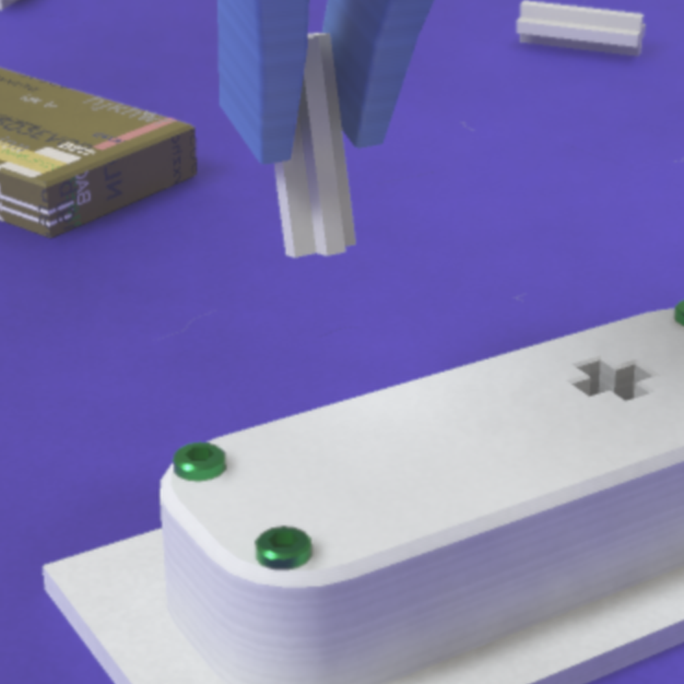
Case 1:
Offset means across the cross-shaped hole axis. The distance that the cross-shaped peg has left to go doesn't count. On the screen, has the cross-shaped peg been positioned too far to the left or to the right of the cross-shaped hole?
It has been positioned too far to the left.
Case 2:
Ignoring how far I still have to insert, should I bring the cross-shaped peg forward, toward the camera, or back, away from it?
I should bring it forward.
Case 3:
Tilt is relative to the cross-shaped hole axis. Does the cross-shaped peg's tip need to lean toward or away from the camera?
It needs to lean away from the camera.
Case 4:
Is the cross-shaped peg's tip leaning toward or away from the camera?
It's leaning toward the camera.
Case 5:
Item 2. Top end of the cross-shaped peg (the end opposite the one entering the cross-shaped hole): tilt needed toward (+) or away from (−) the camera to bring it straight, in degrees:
13°
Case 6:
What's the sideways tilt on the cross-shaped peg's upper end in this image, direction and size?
Left, 8°
